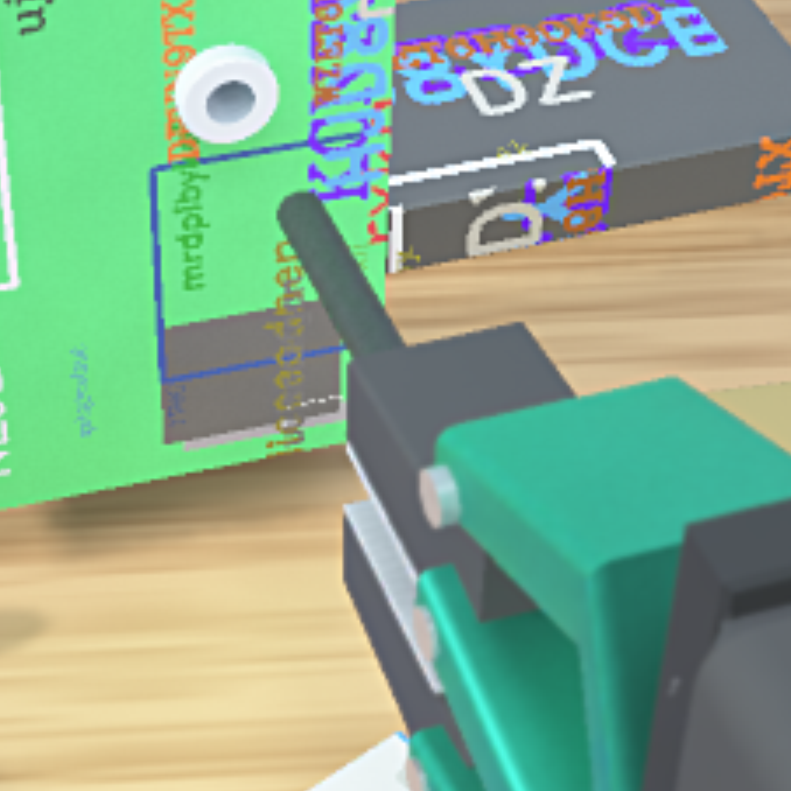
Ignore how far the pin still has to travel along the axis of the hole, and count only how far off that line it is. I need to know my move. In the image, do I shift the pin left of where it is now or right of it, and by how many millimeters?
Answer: Left of it, 1.8 mm
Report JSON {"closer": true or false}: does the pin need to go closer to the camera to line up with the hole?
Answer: {"closer": true}
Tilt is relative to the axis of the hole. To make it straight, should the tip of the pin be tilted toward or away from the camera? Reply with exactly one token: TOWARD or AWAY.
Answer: TOWARD
